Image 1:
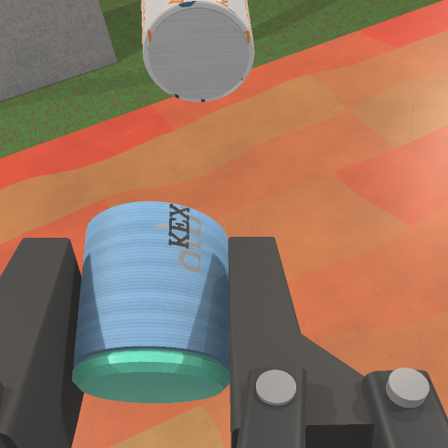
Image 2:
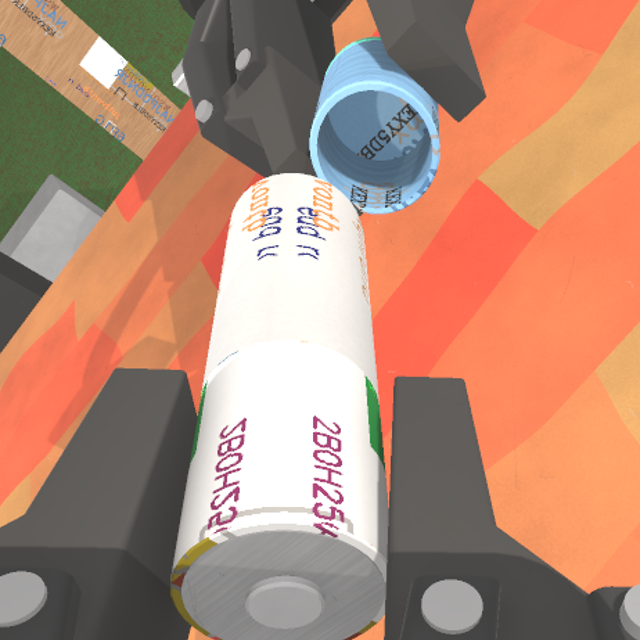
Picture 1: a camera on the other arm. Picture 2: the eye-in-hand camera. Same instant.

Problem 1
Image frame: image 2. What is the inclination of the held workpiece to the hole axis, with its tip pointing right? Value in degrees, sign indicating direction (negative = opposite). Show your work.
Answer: Tip at (297, 238)
50 mm back along its center line: (290, 453)
If it were straight, that would be at (247, 456)
The difference has a component of 42.0 px right
At about 9.06 px/mm, that's 42.0 / 9.06 = 4.6 mm
Its rear end leans asin(4.6 / 50) = 5° that way, so its tip points left
=> -5

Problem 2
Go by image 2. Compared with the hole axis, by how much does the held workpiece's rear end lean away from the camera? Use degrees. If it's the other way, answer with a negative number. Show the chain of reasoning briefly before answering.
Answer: If it were straight, the held workpiece would be seen about 29° from end-on
It's seen about 27° from end-on
Its rear end leans 29 - 27 = 2° toward the camera, so its tip points away from the camera
=> -2

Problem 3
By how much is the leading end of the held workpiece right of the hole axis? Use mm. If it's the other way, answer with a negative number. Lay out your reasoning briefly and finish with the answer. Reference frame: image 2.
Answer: Tip at (297, 238), hole at (374, 152)
Gap along the axis ≈ 34.5 mm
Pushed straight in, it lands at (318, 149)
Its miss has a component of 56.8 px left
Scale that way ≈ 5.35 px/mm
Offset = 56.8 / 5.35 = 10.6 mm
=> -10.6

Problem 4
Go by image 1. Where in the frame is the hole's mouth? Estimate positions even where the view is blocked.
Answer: (158, 240)

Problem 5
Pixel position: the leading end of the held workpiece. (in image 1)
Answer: (199, 58)

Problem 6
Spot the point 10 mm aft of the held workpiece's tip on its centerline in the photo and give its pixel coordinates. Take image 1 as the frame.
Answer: (196, 22)

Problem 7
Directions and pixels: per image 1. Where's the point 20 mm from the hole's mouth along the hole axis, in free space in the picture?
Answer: (162, 148)

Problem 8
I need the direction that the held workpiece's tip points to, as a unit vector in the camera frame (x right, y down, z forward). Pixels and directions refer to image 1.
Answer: [0.10, 0.92, -0.39]

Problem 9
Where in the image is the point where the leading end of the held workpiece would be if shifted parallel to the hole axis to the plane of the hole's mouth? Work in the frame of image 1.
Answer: (198, 216)
